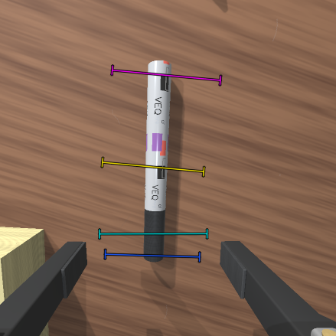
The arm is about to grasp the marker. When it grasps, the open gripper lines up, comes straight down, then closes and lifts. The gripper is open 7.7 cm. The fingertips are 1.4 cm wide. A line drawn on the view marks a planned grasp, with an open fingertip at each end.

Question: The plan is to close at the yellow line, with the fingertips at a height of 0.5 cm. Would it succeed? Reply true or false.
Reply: true
